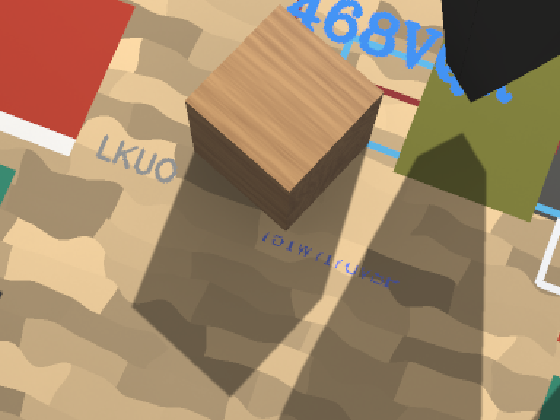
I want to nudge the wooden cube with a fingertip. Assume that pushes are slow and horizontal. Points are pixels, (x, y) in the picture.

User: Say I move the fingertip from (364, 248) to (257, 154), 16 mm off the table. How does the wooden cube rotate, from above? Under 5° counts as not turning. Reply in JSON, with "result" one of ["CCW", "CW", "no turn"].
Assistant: {"result": "CW"}
